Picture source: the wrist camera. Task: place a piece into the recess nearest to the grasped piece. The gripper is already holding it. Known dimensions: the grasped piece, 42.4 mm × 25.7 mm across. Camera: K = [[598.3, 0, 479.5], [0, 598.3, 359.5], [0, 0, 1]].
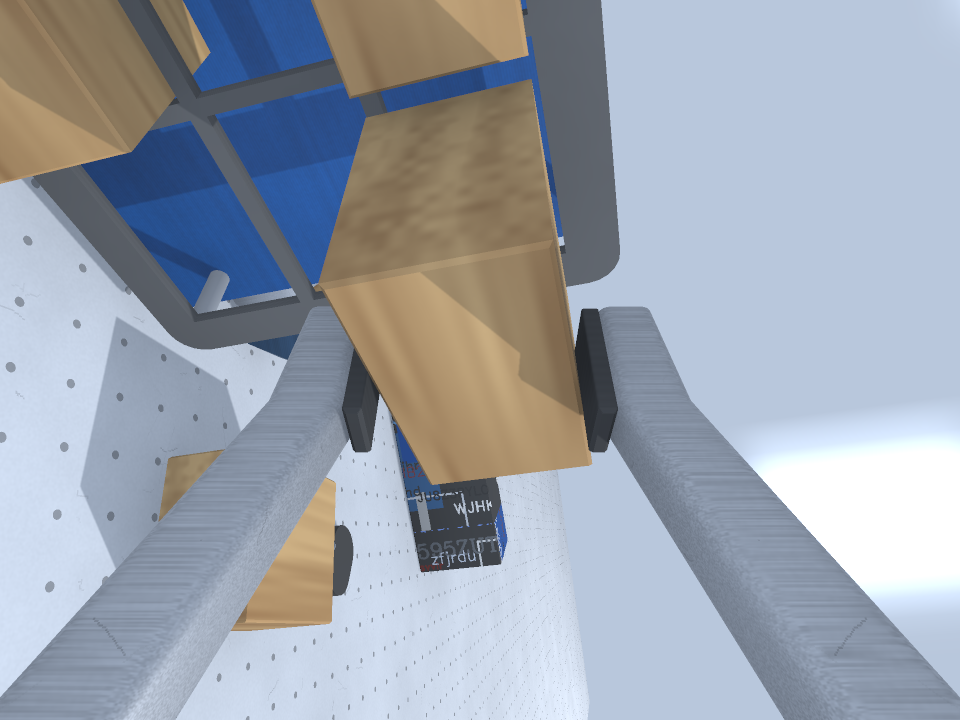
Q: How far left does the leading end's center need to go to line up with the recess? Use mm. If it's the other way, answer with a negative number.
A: -0.1
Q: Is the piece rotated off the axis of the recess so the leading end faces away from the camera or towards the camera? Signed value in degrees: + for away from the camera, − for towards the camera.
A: 0.0
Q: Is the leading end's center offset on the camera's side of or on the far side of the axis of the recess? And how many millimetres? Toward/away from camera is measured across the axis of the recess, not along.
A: far side, 0.3 mm
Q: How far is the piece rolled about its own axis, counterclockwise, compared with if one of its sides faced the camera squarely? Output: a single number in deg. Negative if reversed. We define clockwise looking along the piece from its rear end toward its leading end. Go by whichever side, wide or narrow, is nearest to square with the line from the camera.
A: 13.5
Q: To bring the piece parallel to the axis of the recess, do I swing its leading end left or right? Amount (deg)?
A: left, 0.2°
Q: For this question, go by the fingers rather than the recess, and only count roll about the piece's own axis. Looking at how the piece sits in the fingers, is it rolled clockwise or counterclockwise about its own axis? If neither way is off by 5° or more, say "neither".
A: counterclockwise
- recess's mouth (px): (479, 175)
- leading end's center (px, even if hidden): (479, 215)
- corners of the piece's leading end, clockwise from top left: (370, 118), (528, 81), (564, 290), (443, 311)
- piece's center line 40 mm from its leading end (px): (478, 390)
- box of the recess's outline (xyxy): [370, 35, 565, 276]
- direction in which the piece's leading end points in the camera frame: [0.00, -0.73, 0.68]
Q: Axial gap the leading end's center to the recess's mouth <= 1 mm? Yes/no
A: no
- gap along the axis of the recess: 12.9 mm
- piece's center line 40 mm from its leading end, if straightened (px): (479, 390)
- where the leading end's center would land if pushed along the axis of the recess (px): (479, 176)
